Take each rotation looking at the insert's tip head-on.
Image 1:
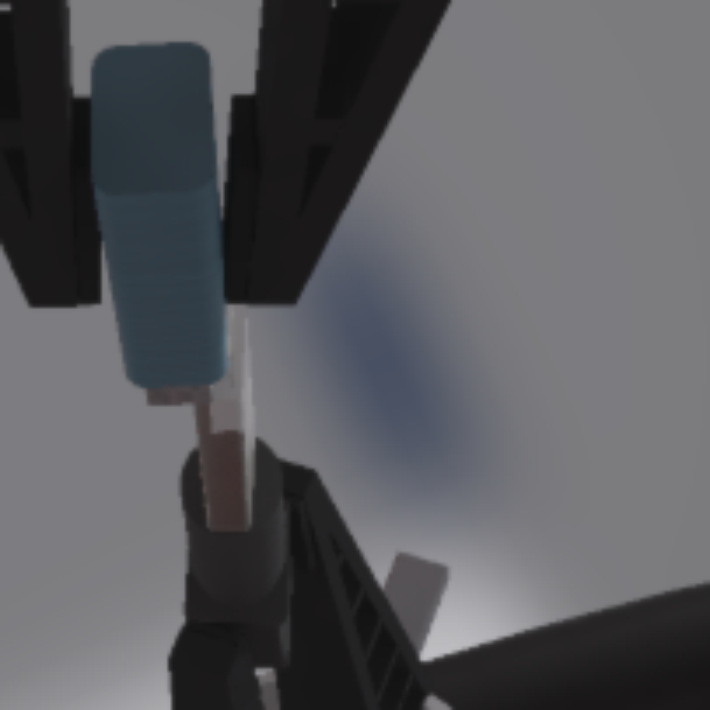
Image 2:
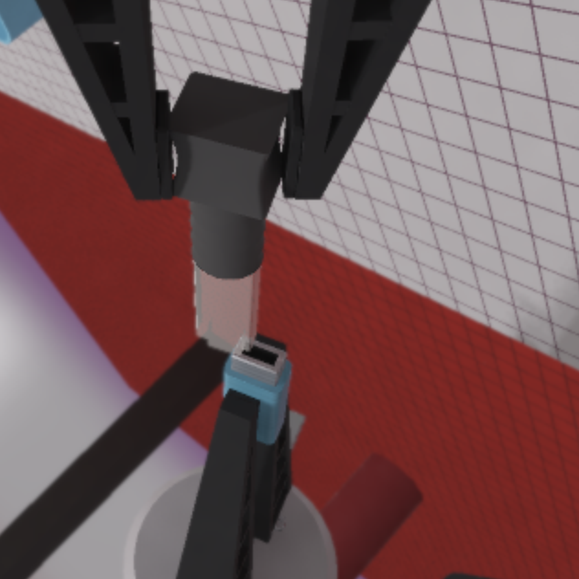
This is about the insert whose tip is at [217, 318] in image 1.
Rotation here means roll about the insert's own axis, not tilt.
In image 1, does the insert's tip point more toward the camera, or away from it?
Toward

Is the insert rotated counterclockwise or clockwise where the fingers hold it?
Counterclockwise
